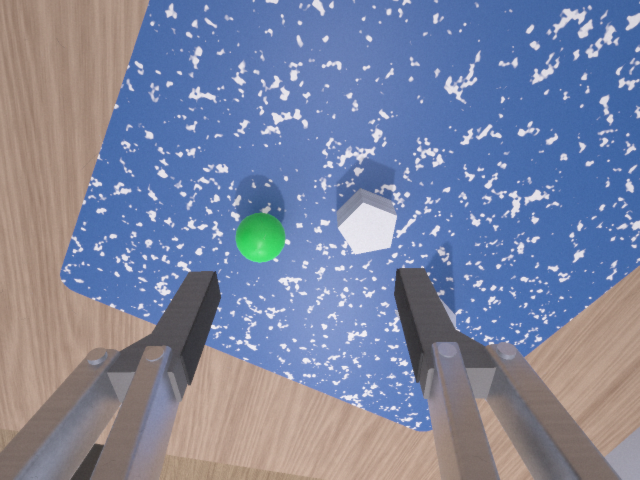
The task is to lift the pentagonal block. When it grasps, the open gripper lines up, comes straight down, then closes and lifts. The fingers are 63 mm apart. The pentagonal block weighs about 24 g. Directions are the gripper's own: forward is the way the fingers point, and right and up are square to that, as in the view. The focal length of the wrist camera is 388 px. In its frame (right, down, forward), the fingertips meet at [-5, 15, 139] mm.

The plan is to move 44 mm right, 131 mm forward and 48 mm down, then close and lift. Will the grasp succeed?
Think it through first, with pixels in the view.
Open fingertips: [332, 224] and [421, 223]
Their height above the table: 13 mm
Way in: clear.
The fingers overlap it by 11 mm from their tips.
Width at the pads: 39 mm
Once gripped, the pads press on it head-on.
Weight: about 24 g
Center of mass: [366, 221], 2 mm horizontally from the middle of where it's gripped
The pads can hold that.
Answer: Yes.

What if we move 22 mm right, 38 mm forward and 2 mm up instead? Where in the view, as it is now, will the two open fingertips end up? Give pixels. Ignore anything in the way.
[288, 227] and [432, 224]

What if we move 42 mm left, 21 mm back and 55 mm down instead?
[120, 433] and [283, 432]
